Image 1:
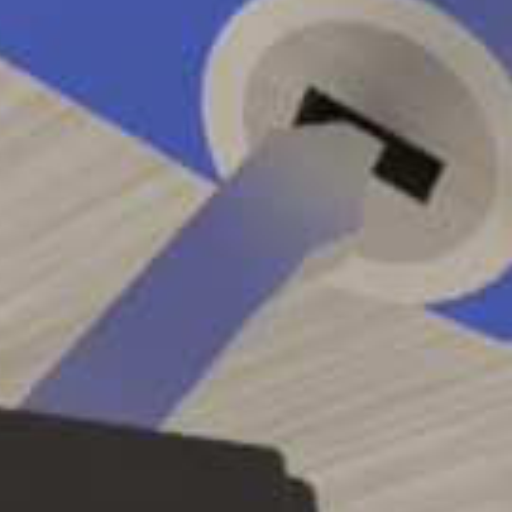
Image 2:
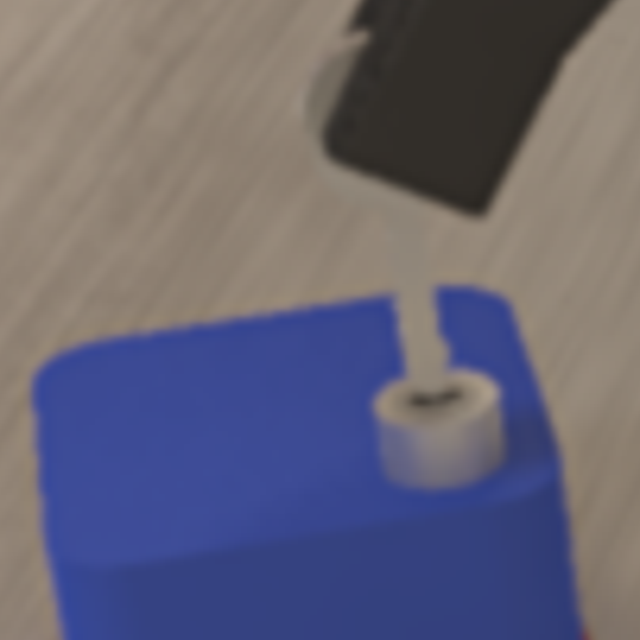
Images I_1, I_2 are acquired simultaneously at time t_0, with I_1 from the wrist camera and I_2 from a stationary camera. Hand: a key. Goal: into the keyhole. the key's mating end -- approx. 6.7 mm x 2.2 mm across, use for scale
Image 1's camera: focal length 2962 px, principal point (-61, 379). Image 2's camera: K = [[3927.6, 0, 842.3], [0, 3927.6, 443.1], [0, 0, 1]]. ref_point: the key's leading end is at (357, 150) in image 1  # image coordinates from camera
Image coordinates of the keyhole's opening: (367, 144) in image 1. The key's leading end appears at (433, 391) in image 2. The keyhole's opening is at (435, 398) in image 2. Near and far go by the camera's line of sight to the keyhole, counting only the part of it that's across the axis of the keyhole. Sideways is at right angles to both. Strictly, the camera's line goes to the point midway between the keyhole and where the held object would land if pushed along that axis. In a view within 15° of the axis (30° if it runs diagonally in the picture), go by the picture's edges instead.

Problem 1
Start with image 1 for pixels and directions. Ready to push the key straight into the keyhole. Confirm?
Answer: Yes. It's lined up and straight, so push it straight in.
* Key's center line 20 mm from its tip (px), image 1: (148, 390)
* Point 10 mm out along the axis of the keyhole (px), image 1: (269, 256)
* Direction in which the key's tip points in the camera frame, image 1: [0.52, -0.54, 0.66]
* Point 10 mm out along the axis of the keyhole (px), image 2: (427, 334)
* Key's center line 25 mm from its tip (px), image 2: (411, 228)
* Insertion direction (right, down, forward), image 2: [0.07, 0.88, 0.47]
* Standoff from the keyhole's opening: 1.0 mm
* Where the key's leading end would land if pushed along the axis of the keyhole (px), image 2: (434, 398)
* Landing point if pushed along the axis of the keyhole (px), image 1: (367, 140)
